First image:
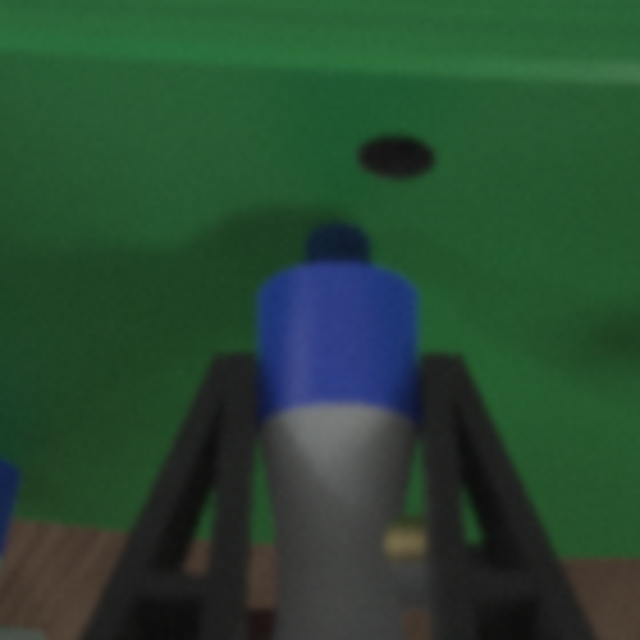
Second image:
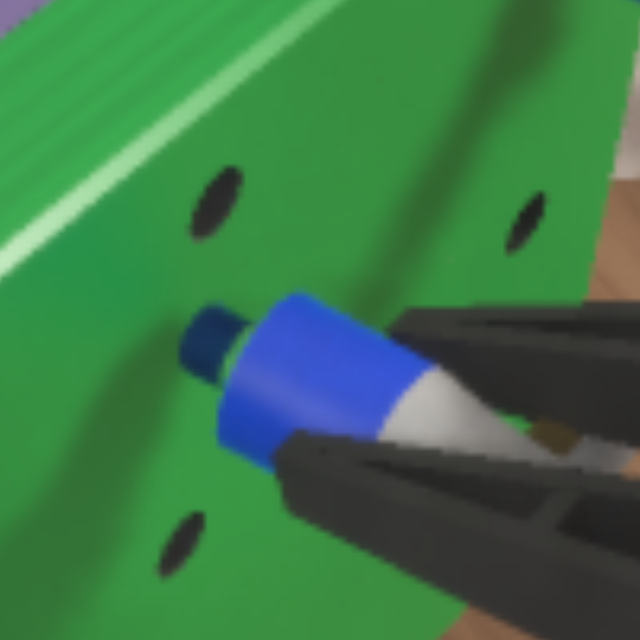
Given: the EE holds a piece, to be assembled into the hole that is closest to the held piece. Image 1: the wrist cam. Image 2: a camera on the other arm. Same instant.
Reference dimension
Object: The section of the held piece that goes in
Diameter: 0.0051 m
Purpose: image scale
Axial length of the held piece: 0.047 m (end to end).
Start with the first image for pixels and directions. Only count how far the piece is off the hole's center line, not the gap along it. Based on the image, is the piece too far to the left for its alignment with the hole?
Yes
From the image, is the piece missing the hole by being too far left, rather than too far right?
Yes
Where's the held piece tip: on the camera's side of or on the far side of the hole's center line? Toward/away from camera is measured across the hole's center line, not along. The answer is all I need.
Far side
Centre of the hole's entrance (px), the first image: [396, 158]
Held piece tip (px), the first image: [338, 238]
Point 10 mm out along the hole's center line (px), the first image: [389, 280]
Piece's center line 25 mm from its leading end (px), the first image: [338, 558]
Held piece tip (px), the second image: [196, 334]
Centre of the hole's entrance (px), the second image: [216, 203]
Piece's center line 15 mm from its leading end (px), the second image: [387, 436]
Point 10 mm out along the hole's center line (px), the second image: [338, 274]
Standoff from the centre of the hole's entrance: 2 mm
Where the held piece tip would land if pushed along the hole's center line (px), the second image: [171, 319]
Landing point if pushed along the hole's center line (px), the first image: [340, 214]
